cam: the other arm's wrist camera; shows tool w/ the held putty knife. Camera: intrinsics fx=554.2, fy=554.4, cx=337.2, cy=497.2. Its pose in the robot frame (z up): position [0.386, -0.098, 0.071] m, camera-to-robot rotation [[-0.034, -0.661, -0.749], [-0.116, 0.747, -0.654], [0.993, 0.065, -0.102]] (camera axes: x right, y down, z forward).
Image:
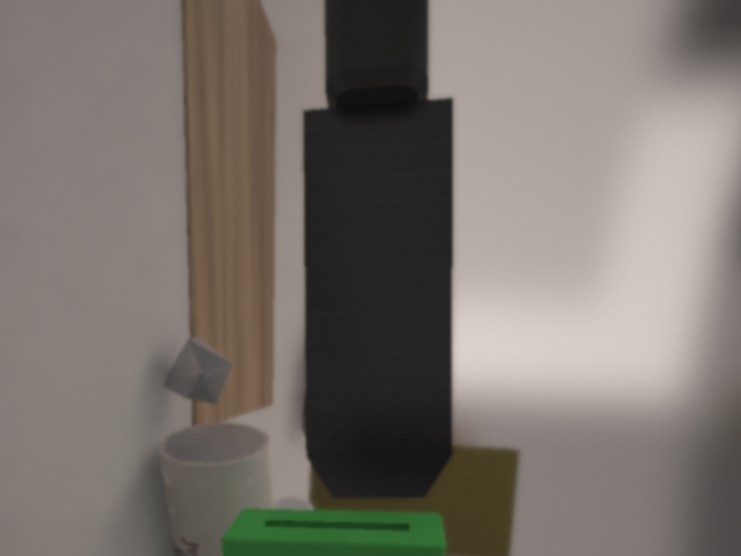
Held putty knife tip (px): (378,497)
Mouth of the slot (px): (335,525)
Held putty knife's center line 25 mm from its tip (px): (378,366)
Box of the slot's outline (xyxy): [261, 519, 409, 530]
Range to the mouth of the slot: 11.0 cm
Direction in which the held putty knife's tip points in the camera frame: [0.01, 1.00, 0.04]
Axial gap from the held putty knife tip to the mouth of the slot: 6.2 mm
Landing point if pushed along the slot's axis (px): (378,527)
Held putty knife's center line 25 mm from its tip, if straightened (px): (379,365)
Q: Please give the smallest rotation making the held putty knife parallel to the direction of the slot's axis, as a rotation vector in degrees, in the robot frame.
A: [0, -2, 18]
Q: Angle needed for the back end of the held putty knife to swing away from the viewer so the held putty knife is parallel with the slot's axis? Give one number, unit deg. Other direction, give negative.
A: -18
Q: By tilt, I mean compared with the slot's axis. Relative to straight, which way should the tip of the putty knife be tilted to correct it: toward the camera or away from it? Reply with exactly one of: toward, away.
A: away
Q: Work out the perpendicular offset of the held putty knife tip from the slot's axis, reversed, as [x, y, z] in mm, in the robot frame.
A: [-0.5, -0.2, -8.5]
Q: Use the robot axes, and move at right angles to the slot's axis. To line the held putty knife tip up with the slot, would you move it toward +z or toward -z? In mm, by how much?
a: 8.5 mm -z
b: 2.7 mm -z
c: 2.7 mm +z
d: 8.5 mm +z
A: a
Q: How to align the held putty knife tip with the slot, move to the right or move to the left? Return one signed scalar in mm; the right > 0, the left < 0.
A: -8.5
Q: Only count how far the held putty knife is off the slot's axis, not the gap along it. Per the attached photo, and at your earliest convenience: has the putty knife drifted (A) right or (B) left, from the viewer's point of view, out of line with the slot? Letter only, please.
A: A
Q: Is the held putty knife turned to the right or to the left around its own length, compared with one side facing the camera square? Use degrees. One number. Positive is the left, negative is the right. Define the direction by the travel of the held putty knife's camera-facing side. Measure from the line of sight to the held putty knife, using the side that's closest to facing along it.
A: 2
